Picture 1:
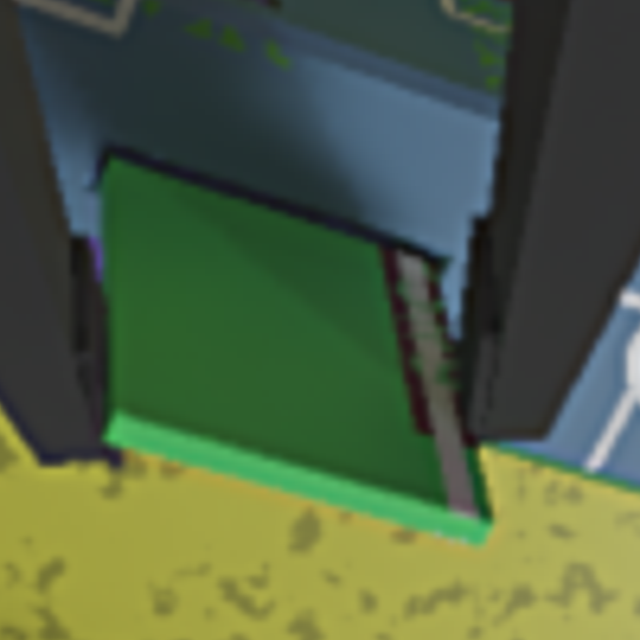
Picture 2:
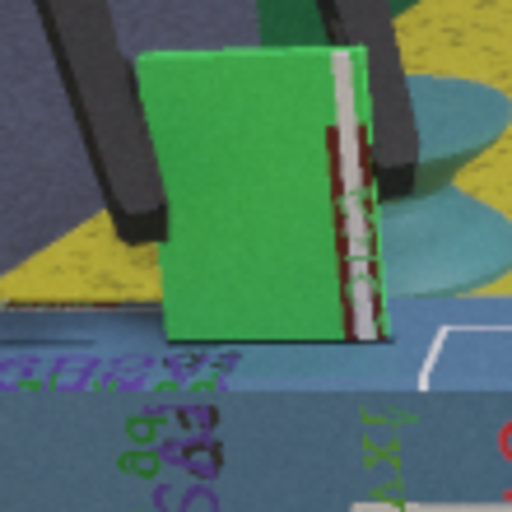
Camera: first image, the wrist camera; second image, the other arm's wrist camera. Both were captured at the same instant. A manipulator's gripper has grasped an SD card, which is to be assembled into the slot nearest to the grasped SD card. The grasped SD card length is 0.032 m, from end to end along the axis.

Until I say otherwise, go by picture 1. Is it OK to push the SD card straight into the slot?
Yes. It's lined up and straight, so guide it straight in.
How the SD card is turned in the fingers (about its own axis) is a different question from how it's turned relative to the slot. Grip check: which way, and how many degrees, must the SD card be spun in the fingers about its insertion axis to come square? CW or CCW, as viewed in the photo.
CCW 24°
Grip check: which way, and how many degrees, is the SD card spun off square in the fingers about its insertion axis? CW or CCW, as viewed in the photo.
CW 24°
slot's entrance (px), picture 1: (271, 222)
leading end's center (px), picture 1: (272, 224)
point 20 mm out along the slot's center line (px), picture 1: (290, 374)
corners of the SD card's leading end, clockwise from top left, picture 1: (109, 156), (436, 263), (424, 288), (100, 183)
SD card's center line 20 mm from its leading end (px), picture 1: (291, 376)
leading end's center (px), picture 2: (277, 337)
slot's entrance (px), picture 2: (277, 338)
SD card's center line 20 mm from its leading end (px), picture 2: (260, 160)
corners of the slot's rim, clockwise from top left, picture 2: (170, 334), (393, 333), (388, 342), (163, 343)
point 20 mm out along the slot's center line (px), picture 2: (260, 161)
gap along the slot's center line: 0 mm
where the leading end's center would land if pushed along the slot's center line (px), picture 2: (277, 338)
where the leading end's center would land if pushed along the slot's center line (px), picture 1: (271, 223)
